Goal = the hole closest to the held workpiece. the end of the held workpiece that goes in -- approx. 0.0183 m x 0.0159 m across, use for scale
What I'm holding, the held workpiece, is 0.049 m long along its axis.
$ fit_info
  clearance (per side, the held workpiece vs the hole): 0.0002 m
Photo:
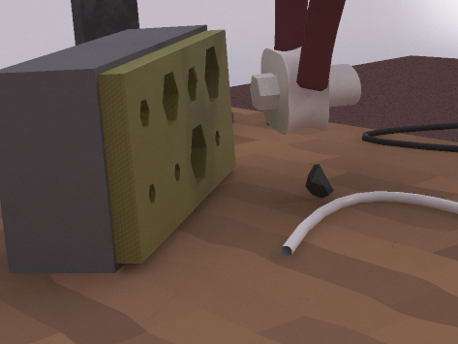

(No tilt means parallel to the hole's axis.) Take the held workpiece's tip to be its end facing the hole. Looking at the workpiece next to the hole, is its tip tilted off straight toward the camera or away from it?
Its tip is tilted off toward the camera.

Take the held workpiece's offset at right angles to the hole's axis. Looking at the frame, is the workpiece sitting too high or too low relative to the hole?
Too low

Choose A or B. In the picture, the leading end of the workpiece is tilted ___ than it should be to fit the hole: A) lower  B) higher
A

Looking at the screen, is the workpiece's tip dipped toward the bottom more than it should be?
Yes
